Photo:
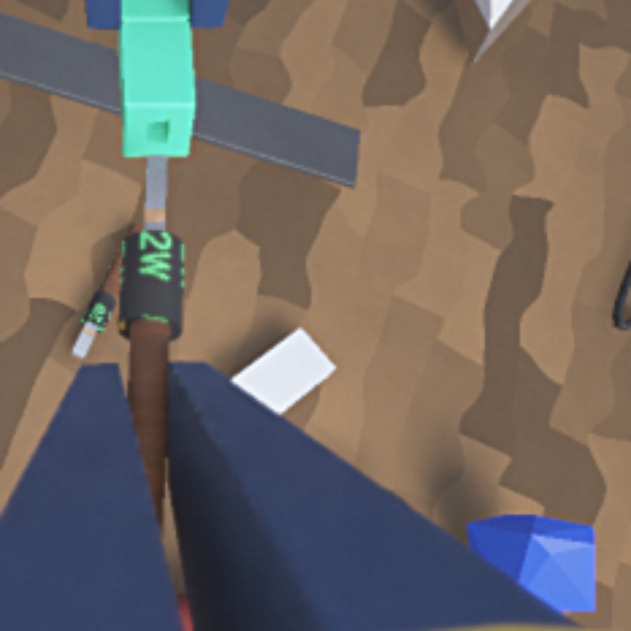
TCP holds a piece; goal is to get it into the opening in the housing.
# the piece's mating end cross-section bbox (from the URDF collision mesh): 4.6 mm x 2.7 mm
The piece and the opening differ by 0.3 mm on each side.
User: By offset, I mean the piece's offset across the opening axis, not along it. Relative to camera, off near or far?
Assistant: Near
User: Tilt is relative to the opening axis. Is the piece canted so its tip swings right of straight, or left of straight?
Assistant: Right
